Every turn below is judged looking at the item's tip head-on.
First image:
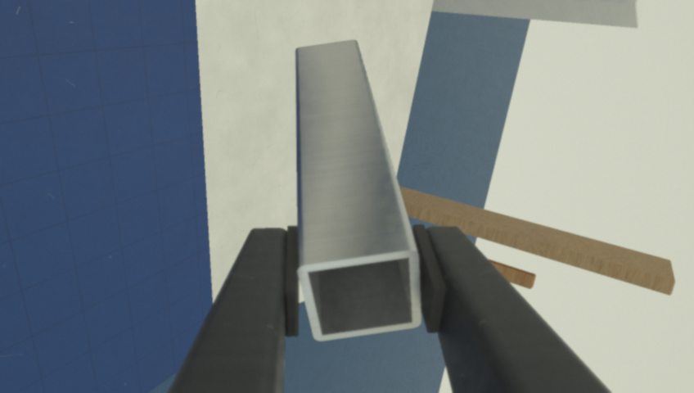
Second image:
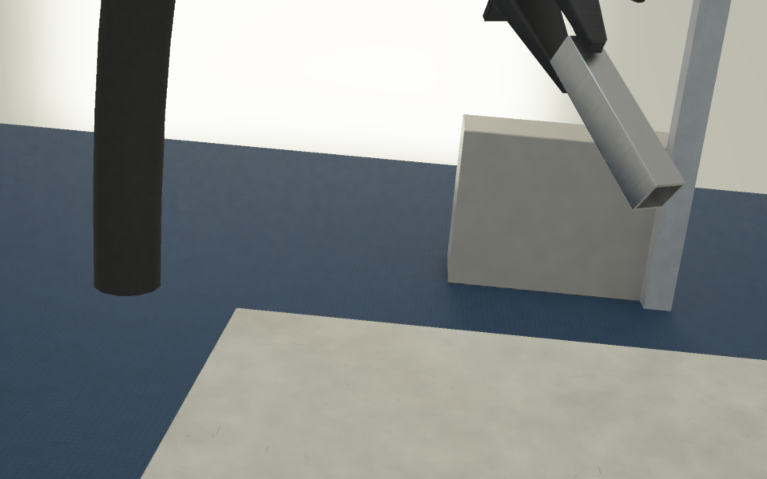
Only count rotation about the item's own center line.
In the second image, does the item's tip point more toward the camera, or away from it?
toward

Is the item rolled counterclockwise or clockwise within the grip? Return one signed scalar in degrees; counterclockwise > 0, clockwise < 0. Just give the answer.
-9.2

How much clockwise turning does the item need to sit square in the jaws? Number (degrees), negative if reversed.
-9.2
